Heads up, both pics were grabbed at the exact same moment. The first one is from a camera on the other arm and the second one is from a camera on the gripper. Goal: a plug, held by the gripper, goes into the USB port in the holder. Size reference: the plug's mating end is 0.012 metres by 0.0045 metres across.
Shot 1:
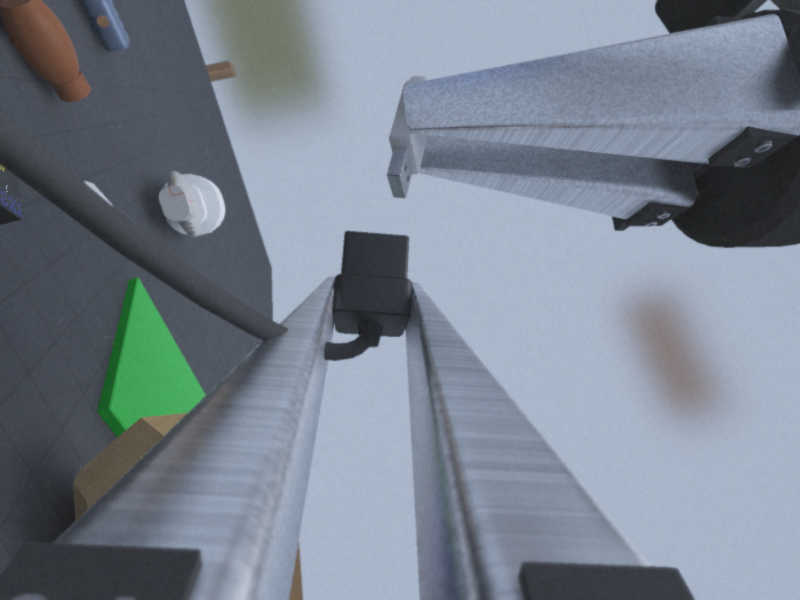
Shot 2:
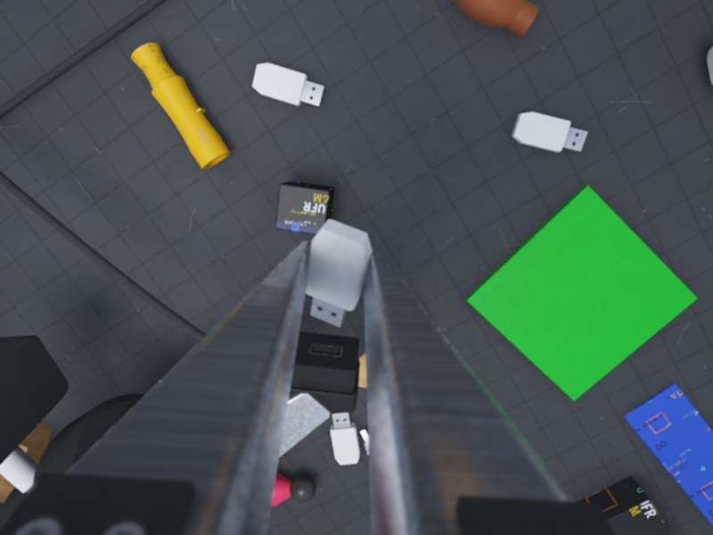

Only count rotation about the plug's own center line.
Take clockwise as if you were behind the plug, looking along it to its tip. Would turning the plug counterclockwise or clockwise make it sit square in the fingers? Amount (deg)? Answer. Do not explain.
19 deg counterclockwise
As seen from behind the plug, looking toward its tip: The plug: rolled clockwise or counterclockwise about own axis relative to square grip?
Clockwise
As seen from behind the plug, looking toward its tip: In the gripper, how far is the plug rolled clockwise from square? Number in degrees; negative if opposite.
19
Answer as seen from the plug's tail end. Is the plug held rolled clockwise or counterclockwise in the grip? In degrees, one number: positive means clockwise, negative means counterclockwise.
19
